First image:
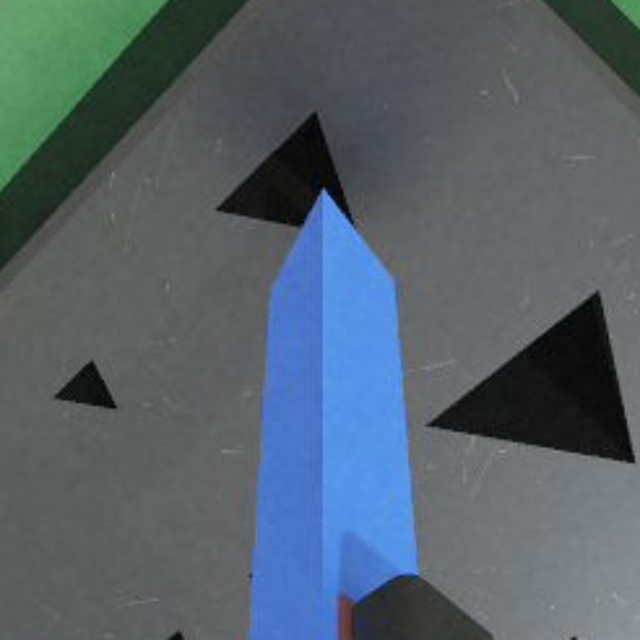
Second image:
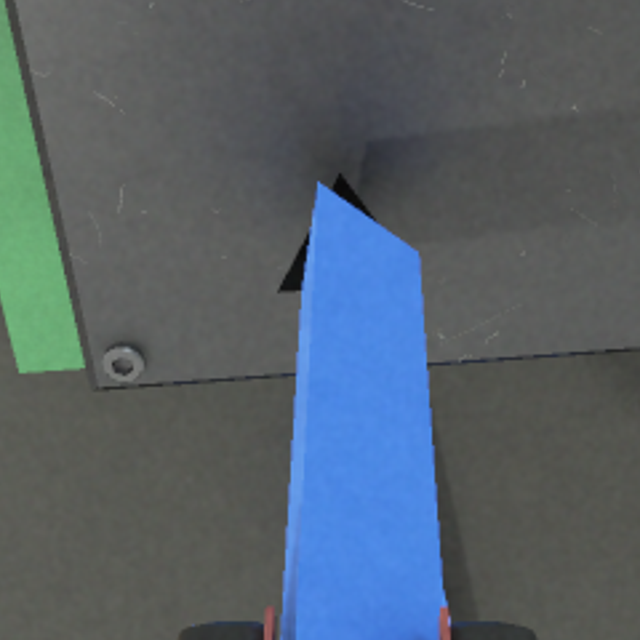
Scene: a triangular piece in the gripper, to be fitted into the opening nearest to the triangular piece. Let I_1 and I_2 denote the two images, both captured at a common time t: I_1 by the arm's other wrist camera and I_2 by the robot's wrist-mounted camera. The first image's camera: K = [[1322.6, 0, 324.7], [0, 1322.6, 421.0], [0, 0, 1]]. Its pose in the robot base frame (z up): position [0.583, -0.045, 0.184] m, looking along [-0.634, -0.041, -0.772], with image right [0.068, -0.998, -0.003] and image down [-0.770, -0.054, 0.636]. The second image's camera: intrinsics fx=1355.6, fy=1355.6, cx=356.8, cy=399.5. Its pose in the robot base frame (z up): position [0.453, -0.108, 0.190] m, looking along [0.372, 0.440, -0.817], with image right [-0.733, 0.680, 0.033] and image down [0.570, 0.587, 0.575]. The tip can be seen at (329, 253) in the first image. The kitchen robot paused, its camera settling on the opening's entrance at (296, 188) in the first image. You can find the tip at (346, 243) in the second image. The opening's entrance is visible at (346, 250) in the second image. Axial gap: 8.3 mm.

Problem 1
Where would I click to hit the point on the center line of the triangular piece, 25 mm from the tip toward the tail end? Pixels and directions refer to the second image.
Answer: (344, 371)
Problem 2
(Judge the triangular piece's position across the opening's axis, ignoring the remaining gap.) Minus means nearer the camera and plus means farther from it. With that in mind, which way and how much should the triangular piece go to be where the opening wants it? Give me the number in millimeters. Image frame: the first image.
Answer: -3.8 mm
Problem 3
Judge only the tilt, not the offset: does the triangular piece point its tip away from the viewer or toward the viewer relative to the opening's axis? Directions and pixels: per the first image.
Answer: away
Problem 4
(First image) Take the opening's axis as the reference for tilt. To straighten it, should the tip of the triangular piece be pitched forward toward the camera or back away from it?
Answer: The tip should be pitched forward toward the camera.
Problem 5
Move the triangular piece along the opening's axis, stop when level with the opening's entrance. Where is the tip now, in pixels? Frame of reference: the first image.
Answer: (329, 216)
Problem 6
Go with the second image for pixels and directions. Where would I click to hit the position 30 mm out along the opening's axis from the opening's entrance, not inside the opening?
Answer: (353, 391)
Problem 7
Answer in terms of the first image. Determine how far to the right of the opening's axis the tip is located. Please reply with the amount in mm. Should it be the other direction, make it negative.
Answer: 4.0
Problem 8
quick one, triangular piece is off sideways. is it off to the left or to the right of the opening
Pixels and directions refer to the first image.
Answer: to the right
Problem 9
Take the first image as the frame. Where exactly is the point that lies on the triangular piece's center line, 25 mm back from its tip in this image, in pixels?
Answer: (329, 377)
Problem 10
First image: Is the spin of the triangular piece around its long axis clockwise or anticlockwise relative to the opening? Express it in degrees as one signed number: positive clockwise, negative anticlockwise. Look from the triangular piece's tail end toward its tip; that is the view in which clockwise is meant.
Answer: -17.7
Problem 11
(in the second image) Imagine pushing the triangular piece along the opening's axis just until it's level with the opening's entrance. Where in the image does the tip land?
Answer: (344, 209)
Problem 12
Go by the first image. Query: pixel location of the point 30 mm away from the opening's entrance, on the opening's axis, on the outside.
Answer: (290, 336)
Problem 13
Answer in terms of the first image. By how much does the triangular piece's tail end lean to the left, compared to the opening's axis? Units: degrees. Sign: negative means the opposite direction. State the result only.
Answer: -0.1
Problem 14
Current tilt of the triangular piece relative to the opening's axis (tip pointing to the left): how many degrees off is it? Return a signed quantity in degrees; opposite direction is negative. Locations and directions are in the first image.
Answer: 0.1
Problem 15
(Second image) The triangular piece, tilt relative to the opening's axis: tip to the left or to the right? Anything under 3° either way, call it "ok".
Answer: ok
